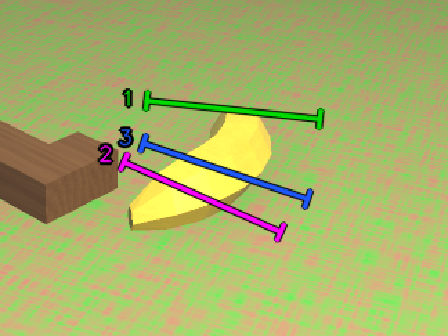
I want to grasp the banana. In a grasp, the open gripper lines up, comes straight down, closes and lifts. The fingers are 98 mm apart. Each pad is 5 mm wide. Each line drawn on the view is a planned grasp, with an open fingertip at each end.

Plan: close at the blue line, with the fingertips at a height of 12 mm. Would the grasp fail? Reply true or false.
false
